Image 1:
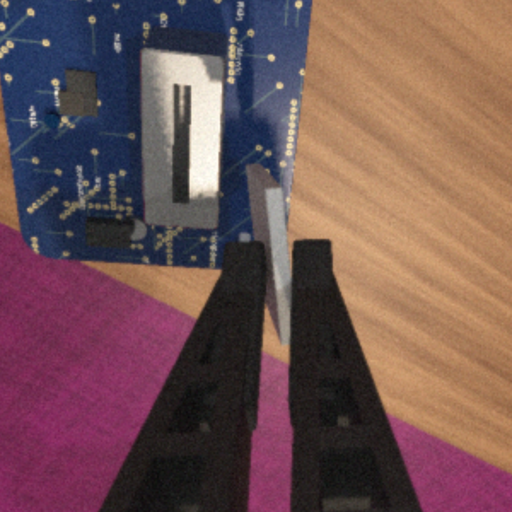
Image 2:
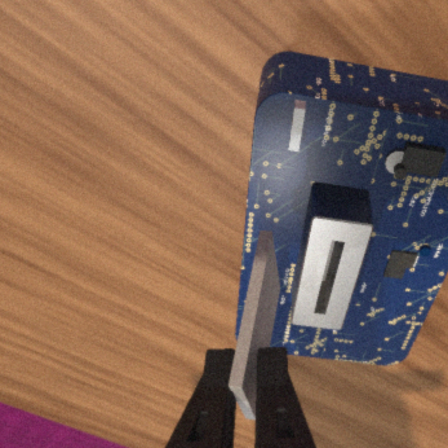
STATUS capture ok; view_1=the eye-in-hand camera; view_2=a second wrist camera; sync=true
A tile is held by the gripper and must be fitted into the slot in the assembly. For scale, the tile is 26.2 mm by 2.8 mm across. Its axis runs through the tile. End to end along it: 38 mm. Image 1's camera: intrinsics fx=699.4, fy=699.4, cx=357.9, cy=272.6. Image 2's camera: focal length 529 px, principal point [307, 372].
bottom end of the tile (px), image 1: [259, 226]
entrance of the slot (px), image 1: [181, 147]
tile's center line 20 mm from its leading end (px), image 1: [269, 246]
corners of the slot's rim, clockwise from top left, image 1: [173, 83], [191, 85], [189, 204], [172, 202]
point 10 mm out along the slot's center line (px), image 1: [176, 168]
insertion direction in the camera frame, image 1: [-0.11, -0.57, 0.82]
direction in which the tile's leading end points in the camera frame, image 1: [-0.23, -0.25, 0.94]
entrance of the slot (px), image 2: [328, 279]
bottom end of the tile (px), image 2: [271, 261]
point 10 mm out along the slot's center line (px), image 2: [329, 304]
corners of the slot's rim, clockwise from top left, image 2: [331, 240], [345, 242], [325, 314], [313, 313]
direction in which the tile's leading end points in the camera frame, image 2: [0.14, -0.93, 0.33]
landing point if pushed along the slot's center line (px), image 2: [273, 236]
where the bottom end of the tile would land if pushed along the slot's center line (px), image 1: [259, 203]

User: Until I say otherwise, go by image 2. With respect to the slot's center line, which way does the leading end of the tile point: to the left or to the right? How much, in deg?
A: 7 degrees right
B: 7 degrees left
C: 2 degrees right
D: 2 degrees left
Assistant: A

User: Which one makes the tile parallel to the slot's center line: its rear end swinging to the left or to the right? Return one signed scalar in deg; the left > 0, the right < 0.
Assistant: -7

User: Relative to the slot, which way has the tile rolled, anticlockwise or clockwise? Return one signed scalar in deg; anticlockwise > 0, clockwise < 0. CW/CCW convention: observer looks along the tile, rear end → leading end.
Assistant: +9

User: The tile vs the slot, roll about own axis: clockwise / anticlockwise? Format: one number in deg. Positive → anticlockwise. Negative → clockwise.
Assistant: +9

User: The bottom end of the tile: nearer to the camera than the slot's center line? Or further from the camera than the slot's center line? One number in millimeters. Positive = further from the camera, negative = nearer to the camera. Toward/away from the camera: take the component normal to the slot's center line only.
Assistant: -14.2

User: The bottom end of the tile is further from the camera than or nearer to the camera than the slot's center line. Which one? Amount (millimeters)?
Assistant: 14.2 mm nearer

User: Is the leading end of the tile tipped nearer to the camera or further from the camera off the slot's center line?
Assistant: nearer

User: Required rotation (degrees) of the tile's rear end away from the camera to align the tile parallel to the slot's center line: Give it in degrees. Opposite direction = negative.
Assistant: -20

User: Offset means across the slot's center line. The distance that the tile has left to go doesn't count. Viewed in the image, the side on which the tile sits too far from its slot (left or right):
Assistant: Left
